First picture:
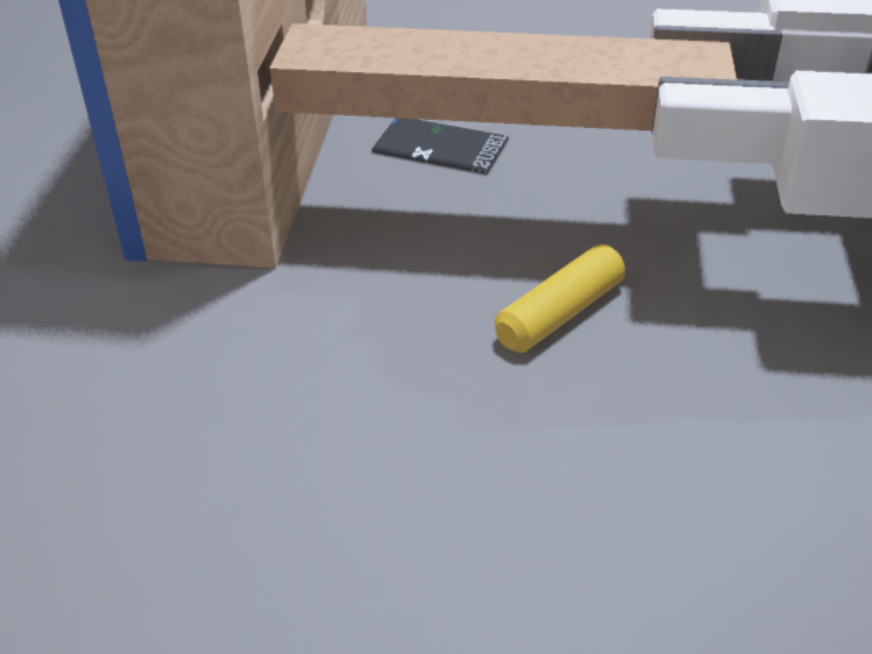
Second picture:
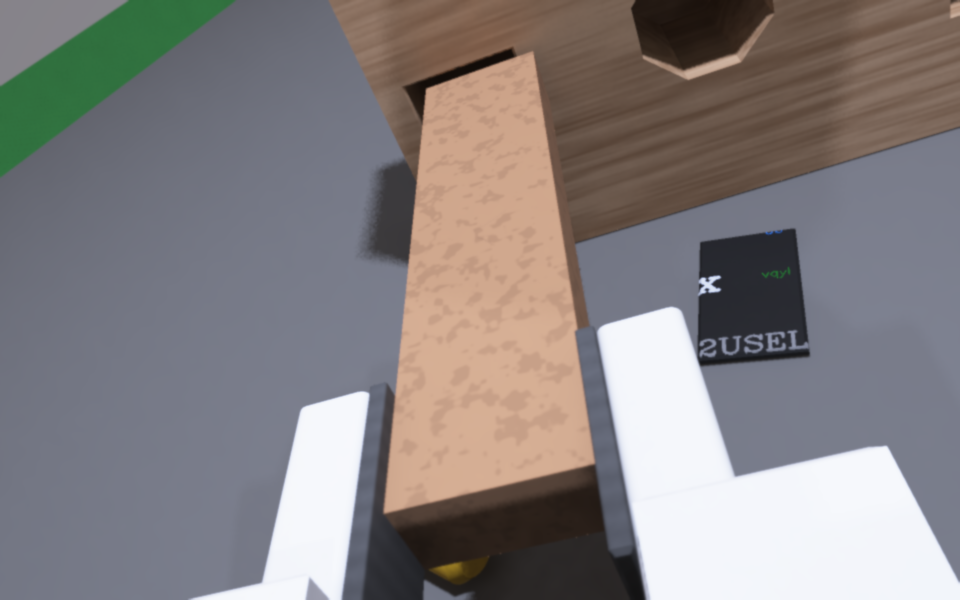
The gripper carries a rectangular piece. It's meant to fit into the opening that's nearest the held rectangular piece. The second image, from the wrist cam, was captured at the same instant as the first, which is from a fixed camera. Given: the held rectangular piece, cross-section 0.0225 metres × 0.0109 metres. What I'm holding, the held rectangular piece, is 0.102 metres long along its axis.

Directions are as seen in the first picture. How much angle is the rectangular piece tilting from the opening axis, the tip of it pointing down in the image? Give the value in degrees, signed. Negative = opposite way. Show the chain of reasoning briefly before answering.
Tip at [283, 66]
50 mm back along its center line: [498, 76]
If it were straight, that would be at [498, 76]
The difference has a component of 0.0 px up in the image
At about 4.51 px/mm, that's 0.0 / 4.51 = 0.0 mm
Its tail end leans asin(0.0 / 50) = 0° that way
Answer: 0
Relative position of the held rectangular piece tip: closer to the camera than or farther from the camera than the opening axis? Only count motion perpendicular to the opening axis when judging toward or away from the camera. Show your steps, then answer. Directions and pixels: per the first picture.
The first picture: tip at [283, 66], opening at [273, 71]
The second picture: tip at [488, 94], opening at [467, 94]
Let g be the gap along the axis, d the offset away from the first picture's camera, and s the offset downward in the first picture
s ≈ -1.1 mm
In the first picture it looks 2.4 mm out along the axis: 0.97 g + 0.25 d = 2.4
In the second picture it looks 4.2 mm across the axis (right is positive): 0.99 d - 0.12 s = 4.2
Solving: g = 1.4 mm, d = 4.1 mm
Answer: farther
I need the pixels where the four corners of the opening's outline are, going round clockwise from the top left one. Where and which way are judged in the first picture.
[281, 25], [286, 70], [264, 118], [258, 72]
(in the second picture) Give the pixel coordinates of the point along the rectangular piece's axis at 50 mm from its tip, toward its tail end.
[494, 234]
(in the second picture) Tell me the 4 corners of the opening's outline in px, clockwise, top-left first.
[404, 88], [511, 49], [529, 100], [426, 135]
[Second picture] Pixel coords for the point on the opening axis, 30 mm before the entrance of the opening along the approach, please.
[467, 167]
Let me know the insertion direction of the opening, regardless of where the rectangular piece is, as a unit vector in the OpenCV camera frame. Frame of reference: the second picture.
[-0.01, -0.63, 0.78]
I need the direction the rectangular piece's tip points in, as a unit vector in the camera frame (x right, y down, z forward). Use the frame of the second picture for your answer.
[-0.01, -0.63, 0.78]
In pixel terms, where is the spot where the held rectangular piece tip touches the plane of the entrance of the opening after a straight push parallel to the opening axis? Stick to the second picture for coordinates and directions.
[488, 91]
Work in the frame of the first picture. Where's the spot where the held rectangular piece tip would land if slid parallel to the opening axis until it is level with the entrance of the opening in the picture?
[277, 66]
